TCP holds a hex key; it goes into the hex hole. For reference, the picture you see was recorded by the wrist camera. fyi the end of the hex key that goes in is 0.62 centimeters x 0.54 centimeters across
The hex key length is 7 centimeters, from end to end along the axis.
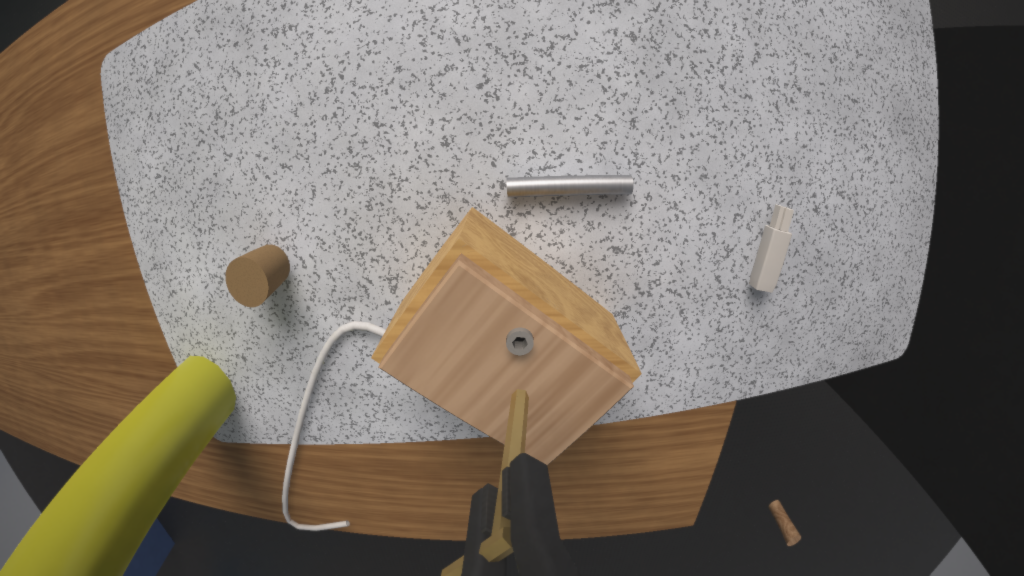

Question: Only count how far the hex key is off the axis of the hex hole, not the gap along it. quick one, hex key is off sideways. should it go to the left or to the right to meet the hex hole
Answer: to the right
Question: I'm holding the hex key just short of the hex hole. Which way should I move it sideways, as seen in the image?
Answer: Right.
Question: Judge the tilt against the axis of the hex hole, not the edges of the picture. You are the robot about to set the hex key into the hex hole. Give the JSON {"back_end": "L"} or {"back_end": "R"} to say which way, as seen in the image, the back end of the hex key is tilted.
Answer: {"back_end": "L"}
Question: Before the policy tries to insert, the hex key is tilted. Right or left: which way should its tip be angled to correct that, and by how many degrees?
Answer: Left, 4.4 degrees
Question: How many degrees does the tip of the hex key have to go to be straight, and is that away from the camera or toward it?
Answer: 3.3°, toward the camera
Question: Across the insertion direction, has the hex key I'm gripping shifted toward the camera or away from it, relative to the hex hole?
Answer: It has shifted away from the camera.
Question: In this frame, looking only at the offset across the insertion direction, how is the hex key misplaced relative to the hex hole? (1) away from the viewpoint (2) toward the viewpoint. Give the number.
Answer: 1
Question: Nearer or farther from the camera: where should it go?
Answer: nearer
